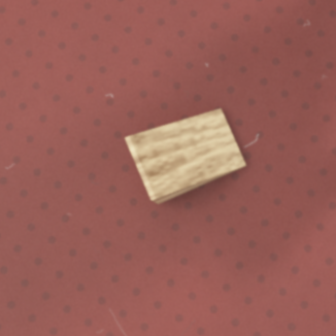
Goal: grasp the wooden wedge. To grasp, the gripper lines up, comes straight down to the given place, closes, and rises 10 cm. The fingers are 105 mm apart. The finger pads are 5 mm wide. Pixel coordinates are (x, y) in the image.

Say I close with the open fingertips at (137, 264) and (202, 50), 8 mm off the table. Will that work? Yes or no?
Yes
